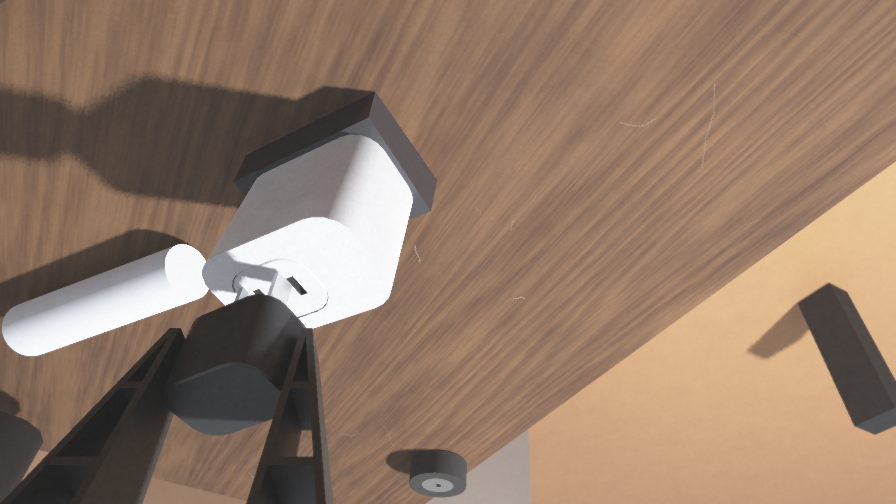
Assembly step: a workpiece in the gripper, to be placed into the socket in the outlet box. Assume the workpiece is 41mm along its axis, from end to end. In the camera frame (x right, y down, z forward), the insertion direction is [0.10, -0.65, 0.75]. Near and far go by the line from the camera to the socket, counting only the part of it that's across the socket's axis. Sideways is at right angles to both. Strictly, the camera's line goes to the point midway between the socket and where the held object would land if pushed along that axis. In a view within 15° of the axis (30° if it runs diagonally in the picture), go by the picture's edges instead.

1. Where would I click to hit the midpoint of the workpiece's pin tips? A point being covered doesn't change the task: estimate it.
(265, 286)
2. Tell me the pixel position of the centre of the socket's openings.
(280, 292)
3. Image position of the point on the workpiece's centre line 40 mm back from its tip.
(227, 398)
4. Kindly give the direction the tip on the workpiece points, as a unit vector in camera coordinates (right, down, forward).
[0.00, -0.63, 0.78]
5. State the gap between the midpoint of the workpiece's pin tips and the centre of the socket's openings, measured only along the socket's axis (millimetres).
1.3 mm
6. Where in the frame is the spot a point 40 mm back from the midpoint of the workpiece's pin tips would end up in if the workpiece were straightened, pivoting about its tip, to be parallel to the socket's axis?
(211, 400)
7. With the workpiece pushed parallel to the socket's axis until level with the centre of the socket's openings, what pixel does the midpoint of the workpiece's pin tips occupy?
(267, 283)
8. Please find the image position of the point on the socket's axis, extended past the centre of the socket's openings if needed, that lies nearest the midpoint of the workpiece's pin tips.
(278, 295)
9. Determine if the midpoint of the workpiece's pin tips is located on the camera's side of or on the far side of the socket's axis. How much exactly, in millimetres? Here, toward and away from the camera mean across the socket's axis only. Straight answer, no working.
camera's side, 1.2 mm
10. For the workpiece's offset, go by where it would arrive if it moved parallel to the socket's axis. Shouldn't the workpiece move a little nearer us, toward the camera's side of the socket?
No
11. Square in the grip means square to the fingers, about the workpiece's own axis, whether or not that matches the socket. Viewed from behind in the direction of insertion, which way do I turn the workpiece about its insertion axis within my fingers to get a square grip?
Clockwise
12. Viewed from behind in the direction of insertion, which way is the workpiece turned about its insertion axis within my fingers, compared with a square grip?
Anticlockwise
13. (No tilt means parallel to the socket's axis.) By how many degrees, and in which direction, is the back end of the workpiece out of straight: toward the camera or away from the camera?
4.2°, toward the camera
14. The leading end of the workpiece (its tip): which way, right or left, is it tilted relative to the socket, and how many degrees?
Left, 4.3°
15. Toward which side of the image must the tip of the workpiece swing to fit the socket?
Right
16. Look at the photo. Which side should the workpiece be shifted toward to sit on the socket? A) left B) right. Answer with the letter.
B
